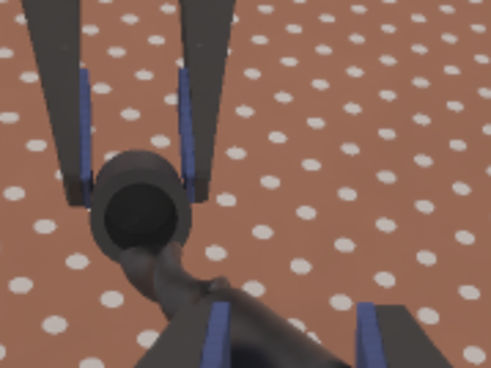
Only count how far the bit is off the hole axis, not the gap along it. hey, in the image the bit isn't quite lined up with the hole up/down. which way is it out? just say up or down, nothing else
down
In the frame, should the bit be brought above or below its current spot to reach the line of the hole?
Above
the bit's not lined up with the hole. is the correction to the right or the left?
to the left
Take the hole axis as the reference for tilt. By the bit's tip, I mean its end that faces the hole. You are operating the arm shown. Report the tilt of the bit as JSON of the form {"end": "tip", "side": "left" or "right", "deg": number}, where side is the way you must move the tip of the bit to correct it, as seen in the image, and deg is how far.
{"end": "tip", "side": "right", "deg": 11.6}
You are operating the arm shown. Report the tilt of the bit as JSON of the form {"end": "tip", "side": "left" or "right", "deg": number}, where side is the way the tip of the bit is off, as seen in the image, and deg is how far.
{"end": "tip", "side": "left", "deg": 11.6}
